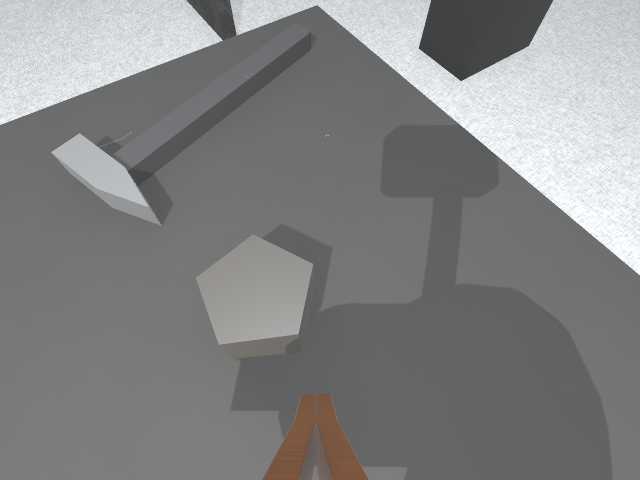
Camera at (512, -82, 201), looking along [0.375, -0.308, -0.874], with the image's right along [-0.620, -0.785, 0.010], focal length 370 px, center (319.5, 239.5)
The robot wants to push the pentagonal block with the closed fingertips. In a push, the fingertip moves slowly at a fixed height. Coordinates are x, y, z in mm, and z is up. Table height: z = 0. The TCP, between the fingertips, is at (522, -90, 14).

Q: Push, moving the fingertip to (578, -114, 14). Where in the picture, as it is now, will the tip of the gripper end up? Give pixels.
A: (286, 293)

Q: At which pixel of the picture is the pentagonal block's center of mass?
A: (261, 301)

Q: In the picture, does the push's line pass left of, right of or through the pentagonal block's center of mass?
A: Right of it

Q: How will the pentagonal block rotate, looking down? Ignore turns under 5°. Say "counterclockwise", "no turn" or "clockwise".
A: counterclockwise

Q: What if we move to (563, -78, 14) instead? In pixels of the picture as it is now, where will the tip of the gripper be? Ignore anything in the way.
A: (243, 357)
